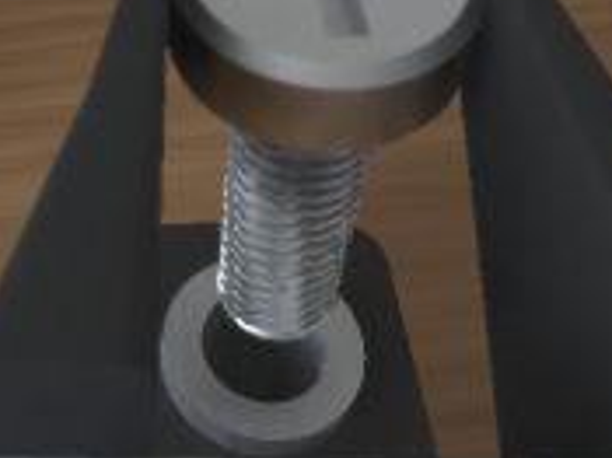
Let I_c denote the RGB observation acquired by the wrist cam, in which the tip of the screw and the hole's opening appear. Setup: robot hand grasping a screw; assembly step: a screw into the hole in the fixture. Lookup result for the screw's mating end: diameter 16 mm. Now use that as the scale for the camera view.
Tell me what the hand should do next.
Swing the screw's tail end 5° right, pivoting on its tip. Shift the screw 1.5 mm to the near side. Then push it straight in.
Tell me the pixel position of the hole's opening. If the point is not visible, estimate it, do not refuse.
x=264, y=343
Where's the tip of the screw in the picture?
x=277, y=289
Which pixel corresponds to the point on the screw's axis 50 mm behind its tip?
x=318, y=20
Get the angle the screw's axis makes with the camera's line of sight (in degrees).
32°
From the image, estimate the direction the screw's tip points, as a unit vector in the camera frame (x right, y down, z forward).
[-0.01, 0.70, 0.71]
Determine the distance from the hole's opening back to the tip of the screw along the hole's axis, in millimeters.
11.1 mm
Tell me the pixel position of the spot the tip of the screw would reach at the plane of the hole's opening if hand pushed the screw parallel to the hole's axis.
x=264, y=333
